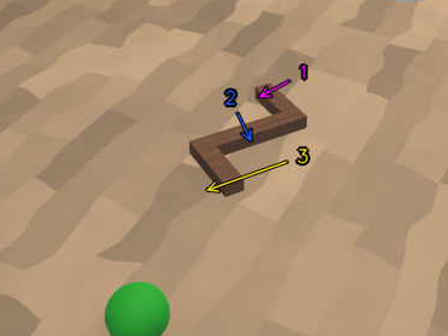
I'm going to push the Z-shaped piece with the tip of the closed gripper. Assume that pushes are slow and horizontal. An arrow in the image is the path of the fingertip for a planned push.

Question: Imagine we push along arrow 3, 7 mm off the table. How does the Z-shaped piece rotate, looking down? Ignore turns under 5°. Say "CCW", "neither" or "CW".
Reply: CW

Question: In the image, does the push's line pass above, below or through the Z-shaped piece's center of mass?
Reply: Below it

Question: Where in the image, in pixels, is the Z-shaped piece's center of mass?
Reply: (250, 134)

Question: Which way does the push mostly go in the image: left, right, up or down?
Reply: left
